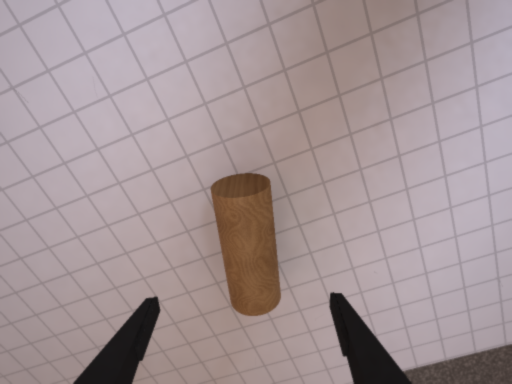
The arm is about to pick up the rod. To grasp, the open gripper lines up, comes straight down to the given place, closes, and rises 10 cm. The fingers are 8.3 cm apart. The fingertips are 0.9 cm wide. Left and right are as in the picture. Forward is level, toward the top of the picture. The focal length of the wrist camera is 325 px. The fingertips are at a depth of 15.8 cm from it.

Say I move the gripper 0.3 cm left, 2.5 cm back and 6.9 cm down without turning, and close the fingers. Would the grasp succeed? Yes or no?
Yes

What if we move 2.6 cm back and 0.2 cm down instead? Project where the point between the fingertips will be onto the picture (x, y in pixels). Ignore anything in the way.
(245, 335)

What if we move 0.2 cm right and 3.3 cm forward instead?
(247, 245)
